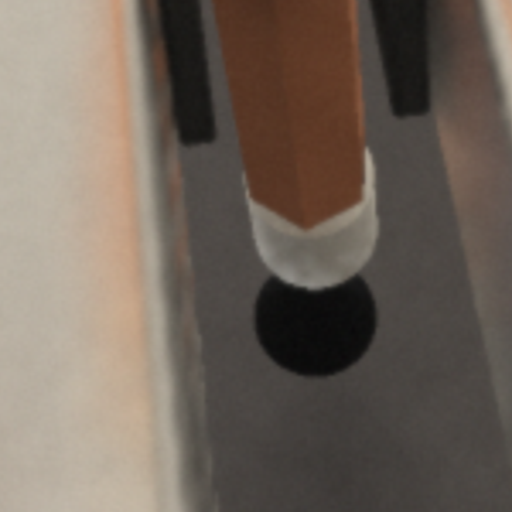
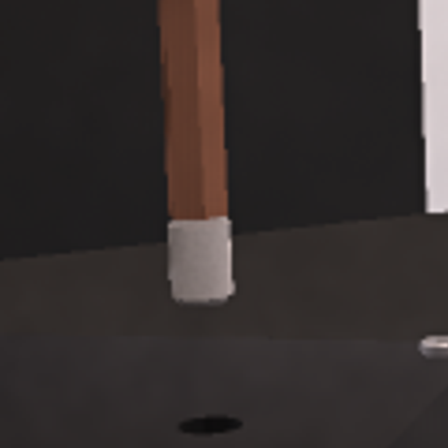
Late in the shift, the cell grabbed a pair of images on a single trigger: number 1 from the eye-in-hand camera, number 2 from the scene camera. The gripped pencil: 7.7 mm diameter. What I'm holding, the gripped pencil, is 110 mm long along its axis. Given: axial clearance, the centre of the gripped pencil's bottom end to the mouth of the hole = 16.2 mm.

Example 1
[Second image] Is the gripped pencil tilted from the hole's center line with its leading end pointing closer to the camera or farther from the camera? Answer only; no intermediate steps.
Closer

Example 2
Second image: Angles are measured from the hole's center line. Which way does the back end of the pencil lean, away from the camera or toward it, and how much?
Away from the camera, 2 degrees.

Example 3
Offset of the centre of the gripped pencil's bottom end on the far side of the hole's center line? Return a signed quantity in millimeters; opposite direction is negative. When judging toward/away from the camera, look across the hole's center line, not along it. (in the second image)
-0.3

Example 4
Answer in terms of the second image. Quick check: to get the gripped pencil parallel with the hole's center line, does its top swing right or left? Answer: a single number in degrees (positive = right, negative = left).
-1
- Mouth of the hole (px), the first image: (315, 316)
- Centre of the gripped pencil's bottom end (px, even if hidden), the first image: (316, 234)
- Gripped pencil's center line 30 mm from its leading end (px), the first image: (290, 31)
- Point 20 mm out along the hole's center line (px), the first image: (310, 213)
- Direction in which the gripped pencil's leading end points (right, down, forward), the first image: [0.07, 0.50, 0.86]
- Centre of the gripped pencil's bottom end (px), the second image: (202, 301)
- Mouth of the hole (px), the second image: (209, 425)
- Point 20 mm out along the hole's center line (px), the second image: (201, 271)
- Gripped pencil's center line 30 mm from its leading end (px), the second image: (191, 62)
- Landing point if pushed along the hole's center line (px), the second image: (209, 426)
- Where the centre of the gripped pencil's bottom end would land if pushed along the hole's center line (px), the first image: (319, 315)
